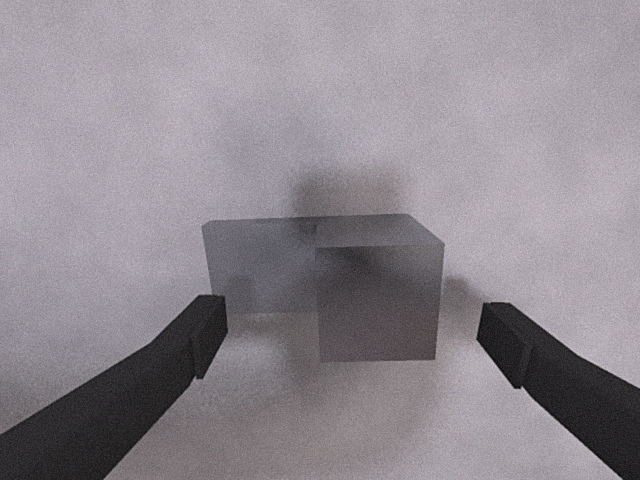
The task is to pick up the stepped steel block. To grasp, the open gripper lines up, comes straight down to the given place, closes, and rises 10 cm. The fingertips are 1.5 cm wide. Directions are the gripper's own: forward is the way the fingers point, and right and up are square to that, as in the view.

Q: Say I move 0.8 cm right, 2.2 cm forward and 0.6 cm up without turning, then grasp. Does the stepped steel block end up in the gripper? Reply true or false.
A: true

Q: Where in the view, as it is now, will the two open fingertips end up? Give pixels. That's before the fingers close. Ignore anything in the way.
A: (262, 274) and (476, 279)

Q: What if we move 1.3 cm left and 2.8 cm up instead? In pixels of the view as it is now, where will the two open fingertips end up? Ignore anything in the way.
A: (180, 238) and (451, 244)

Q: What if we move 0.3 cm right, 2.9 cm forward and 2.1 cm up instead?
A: (252, 234) and (461, 239)

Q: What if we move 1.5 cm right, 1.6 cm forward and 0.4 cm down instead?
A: (275, 302) and (493, 308)

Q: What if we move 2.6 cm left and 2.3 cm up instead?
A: (144, 250) and (410, 256)

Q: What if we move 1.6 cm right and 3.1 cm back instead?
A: (252, 378) and (601, 388)
